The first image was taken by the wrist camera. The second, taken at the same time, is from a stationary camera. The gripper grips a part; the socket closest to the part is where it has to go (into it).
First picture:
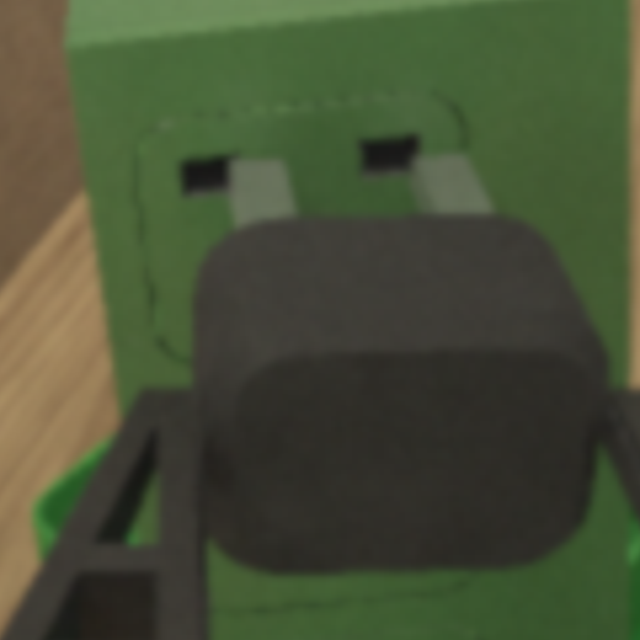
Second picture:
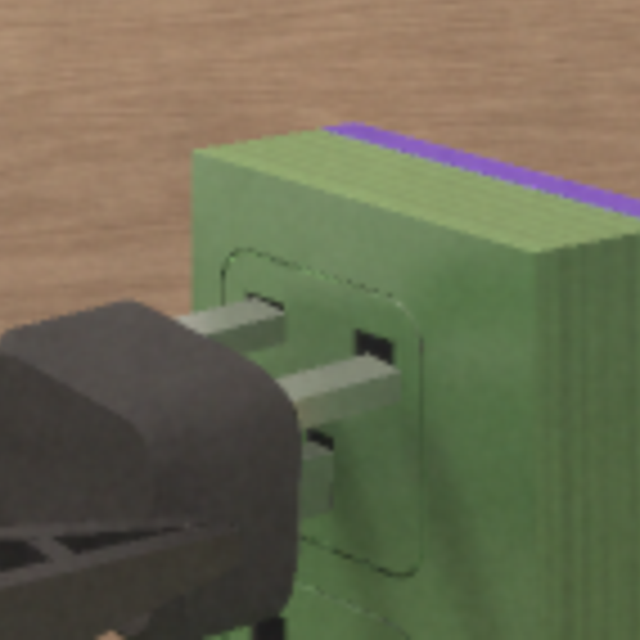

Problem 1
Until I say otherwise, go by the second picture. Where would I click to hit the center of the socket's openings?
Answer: [319, 410]

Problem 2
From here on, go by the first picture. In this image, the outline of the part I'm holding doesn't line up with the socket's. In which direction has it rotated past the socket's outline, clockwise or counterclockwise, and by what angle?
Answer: Clockwise, 6°.

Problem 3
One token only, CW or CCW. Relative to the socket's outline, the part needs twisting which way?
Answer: CCW

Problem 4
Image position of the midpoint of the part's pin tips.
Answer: [342, 237]

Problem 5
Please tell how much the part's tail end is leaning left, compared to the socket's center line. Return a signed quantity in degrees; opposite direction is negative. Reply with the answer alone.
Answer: -1

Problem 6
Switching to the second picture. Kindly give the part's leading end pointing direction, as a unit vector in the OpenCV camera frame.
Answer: [0.84, -0.10, 0.53]

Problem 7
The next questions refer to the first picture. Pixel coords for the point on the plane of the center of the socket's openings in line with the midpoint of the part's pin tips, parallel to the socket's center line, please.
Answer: [340, 228]

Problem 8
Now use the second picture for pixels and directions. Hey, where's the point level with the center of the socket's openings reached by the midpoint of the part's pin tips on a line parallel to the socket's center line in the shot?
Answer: [340, 416]

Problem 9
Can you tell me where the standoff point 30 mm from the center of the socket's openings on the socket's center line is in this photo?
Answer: [127, 450]

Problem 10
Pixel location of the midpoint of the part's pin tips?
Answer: [326, 419]

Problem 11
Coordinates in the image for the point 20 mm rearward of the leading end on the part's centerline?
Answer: [201, 454]

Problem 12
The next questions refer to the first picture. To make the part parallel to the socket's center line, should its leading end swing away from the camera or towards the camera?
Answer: away

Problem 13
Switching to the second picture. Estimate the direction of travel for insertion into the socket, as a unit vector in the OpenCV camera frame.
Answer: [0.85, -0.06, 0.52]

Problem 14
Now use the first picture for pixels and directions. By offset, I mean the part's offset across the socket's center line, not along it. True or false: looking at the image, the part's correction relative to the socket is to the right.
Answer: False

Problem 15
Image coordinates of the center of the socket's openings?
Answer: [306, 234]

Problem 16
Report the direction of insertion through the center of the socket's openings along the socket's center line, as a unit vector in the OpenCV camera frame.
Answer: [-0.02, -0.35, 0.94]

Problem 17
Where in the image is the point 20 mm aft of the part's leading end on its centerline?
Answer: [371, 337]
